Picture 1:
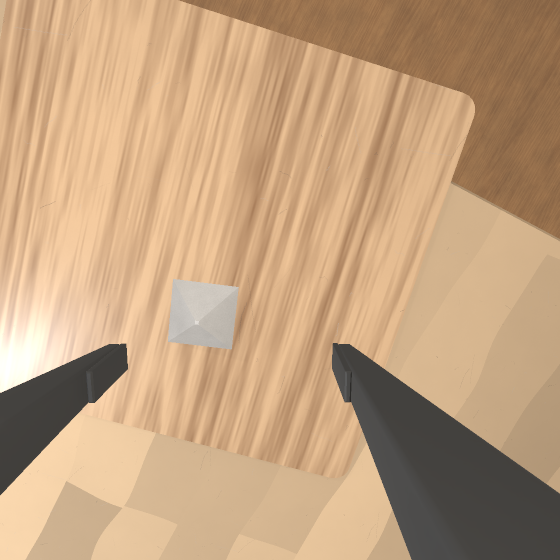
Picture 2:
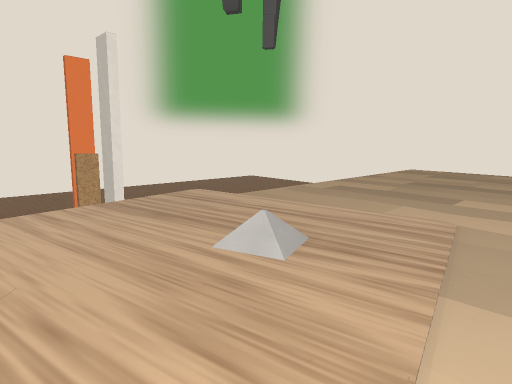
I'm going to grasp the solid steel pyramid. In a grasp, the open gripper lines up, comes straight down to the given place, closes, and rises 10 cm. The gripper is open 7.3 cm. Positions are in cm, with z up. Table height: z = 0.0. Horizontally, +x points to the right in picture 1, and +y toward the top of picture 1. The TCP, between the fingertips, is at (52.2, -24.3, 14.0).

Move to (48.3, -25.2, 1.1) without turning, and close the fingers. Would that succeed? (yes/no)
no
